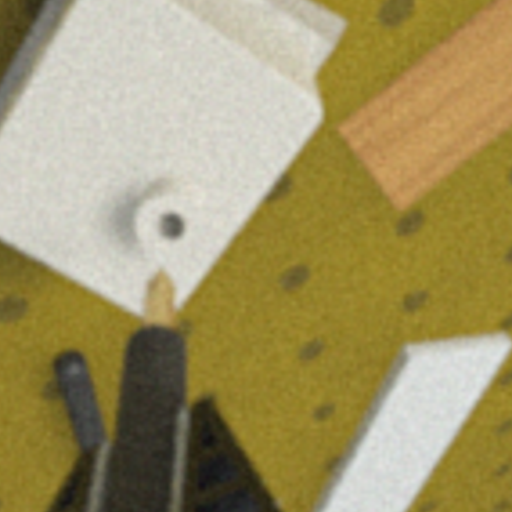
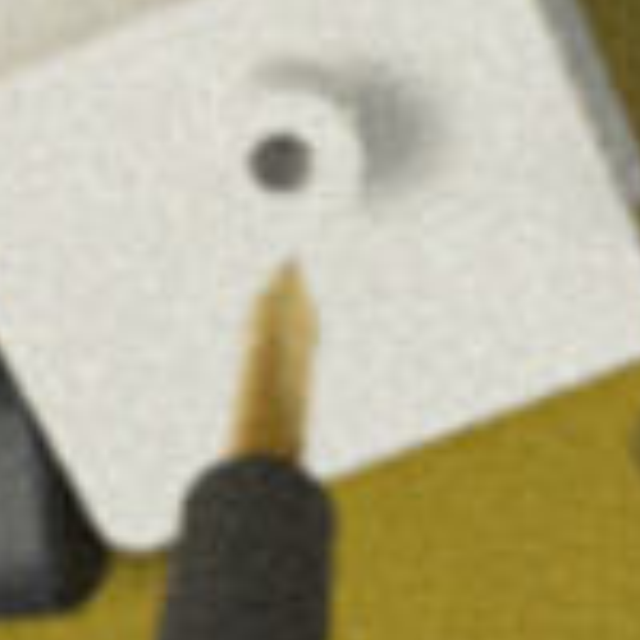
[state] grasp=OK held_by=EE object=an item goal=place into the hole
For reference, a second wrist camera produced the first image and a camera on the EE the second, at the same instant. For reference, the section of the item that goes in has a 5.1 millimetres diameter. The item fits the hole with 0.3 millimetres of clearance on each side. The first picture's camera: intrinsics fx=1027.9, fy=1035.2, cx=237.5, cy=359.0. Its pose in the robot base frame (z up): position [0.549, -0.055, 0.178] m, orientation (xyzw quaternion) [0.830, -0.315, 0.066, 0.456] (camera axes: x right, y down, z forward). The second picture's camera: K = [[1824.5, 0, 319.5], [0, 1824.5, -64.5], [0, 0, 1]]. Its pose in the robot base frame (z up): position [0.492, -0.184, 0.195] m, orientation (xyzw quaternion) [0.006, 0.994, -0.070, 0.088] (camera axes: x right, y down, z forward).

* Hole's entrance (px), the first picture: (170, 226)
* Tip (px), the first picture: (161, 268)
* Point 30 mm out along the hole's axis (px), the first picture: (163, 317)
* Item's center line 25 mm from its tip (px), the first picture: (156, 342)
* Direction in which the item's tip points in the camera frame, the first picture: [-0.04, -0.50, 0.87]
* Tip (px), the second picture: (290, 260)
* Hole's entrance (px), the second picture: (281, 163)
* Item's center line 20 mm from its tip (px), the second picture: (269, 431)
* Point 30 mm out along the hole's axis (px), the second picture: (277, 361)
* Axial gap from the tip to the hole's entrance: 15.2 mm
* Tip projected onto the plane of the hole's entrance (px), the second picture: (291, 170)
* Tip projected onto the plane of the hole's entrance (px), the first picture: (165, 226)
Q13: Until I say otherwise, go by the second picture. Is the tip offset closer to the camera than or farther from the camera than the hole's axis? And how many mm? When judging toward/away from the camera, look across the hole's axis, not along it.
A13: 0.5 mm farther
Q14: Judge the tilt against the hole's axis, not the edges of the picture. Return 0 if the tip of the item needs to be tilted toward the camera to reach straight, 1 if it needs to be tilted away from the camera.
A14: 1
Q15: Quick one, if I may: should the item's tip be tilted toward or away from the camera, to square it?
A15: Away
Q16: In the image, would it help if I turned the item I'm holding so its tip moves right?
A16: No
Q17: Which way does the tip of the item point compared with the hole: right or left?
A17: Right
